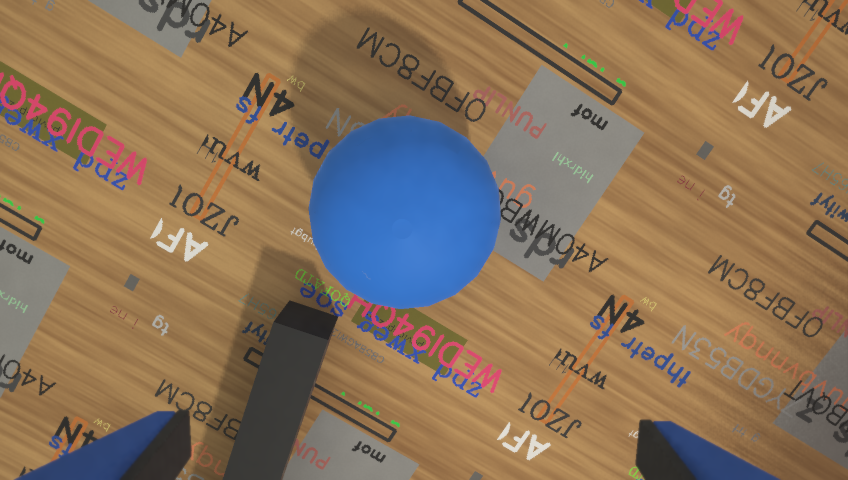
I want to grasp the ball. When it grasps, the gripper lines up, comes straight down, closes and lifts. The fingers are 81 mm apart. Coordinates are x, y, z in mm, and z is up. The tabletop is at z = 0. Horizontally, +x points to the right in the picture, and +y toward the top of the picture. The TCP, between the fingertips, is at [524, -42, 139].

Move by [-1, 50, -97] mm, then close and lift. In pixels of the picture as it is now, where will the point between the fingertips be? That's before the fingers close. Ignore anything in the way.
[415, 143]

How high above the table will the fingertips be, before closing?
42 mm

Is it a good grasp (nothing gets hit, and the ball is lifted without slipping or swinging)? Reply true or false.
false

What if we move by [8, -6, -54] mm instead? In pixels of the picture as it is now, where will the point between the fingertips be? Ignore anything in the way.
[448, 357]

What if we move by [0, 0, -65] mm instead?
[417, 322]

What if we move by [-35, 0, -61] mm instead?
[290, 328]

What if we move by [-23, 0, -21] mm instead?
[311, 388]
